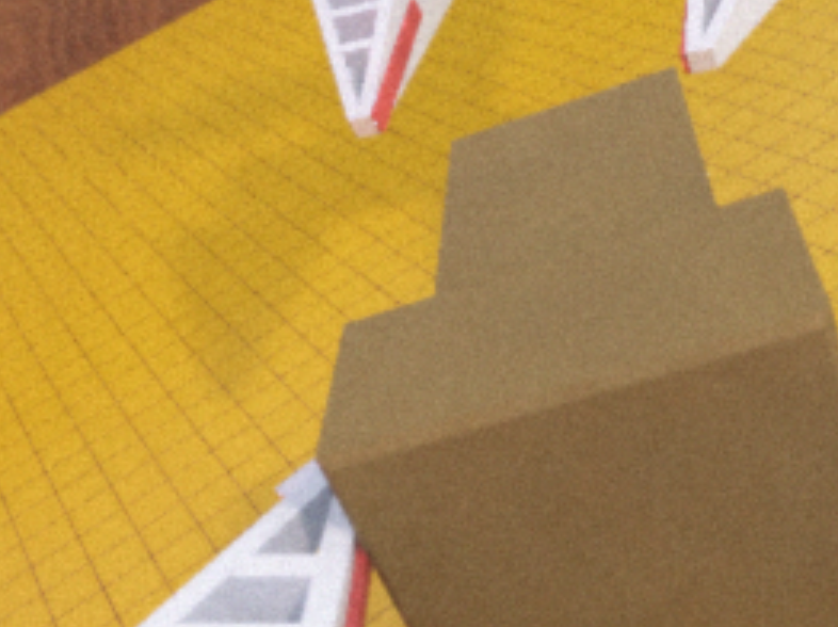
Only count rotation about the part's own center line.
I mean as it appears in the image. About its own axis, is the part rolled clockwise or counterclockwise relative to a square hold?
counterclockwise
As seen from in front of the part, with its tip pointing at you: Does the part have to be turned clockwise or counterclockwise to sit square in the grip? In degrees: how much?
counterclockwise, 20 deg
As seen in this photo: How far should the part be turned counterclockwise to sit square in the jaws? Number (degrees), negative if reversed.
-20
